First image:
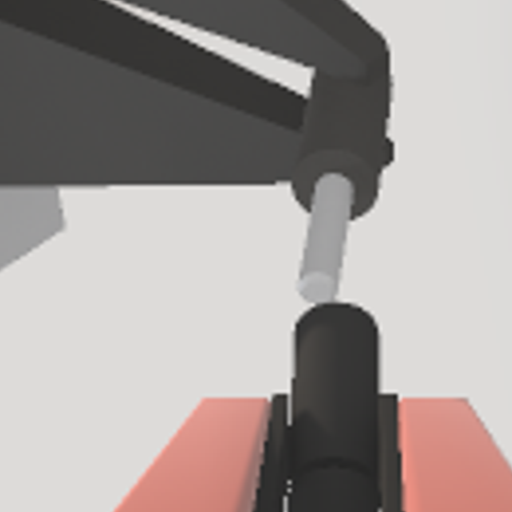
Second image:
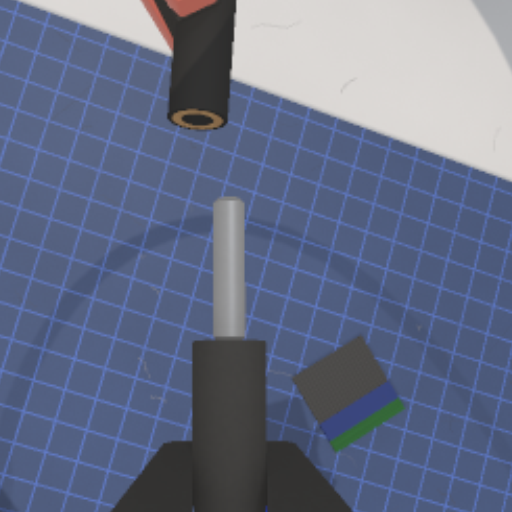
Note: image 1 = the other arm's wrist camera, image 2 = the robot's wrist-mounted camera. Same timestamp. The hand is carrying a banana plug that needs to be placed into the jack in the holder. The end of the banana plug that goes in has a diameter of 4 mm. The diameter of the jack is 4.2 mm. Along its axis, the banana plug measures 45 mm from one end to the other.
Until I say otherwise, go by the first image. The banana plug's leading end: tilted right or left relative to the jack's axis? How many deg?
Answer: left, 5°

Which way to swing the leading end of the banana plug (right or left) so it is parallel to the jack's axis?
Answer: right

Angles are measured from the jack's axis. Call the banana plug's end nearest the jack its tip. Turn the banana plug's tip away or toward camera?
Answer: away

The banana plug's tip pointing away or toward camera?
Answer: toward

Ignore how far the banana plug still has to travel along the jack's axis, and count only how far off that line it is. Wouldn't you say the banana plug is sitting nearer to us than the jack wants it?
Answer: No
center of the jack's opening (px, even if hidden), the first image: [336, 333]
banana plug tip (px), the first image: [317, 292]
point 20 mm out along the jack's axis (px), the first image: [338, 194]
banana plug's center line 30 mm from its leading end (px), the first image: [345, 123]
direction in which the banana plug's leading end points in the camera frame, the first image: [-0.09, 0.67, -0.74]
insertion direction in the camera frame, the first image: [0.00, 0.73, -0.69]
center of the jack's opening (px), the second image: [197, 119]
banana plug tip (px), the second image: [228, 198]
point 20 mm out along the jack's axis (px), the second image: [185, 271]
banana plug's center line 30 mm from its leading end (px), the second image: [229, 439]
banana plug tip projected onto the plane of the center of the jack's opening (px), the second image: [234, 115]
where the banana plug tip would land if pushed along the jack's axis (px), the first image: [315, 371]
